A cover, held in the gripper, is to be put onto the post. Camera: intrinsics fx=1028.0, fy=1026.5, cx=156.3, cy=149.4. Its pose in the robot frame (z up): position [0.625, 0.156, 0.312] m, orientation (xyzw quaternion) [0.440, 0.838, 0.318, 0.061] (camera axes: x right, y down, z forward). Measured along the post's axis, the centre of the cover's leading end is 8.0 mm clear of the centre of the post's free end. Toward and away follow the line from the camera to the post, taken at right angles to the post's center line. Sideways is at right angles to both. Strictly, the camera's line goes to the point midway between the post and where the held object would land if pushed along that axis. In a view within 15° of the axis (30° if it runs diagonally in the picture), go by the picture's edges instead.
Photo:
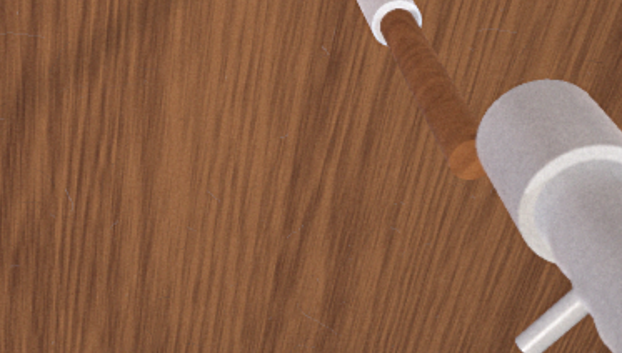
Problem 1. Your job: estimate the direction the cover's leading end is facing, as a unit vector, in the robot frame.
[0.01, 0.26, -0.97]
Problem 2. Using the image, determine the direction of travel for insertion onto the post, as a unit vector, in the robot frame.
[0.00, 0.22, -0.98]
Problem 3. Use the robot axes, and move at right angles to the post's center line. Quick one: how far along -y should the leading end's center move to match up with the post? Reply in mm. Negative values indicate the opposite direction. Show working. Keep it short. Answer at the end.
Move right ≈ -9.5 mm, along [-0.95, 0.29, 0.07]
Move farther from the camera ≈ 3.6 mm, along [0.30, 0.93, 0.21]
y: -9.5 × 0.29 + 3.6 × 0.93 = 0.6 mm
=> -0.6
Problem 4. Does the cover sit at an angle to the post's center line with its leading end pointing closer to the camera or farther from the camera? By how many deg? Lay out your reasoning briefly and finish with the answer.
Leading end at (537, 135)
20 mm back along its center line: (588, 206)
If it were straight, that would be at (591, 211)
The difference has a component of 5.5 px closer to the camera
At about 6.57 px/mm, that's 5.5 / 6.57 = 0.8 mm
Its back end leans asin(0.8 / 20) = 2° that way, so its leading end points farther from the camera
=> 2 degrees farther
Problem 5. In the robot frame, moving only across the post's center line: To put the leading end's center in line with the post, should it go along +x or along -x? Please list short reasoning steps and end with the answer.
Move right ≈ -9.5 mm, along [-0.95, 0.29, 0.07]
Move farther from the camera ≈ 3.6 mm, along [0.30, 0.93, 0.21]
x: -9.5 × -0.95 + 3.6 × 0.3 = 10.1 mm
=> +x
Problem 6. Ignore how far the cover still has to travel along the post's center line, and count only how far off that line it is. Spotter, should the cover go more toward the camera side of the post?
No
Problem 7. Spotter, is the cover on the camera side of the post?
Yes
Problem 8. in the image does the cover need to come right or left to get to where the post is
left
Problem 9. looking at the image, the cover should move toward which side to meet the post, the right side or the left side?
the left side
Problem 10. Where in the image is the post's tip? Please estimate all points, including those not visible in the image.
(472, 160)
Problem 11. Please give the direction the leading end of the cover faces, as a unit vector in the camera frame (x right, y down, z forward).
[0.02, -0.45, 0.89]
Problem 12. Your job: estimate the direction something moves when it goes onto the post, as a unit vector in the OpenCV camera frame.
[0.00, -0.48, 0.88]
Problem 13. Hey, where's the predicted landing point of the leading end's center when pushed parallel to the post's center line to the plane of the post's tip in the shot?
(519, 109)
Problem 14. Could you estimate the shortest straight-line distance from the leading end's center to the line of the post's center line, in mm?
10.2
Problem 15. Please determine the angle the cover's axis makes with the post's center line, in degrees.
2
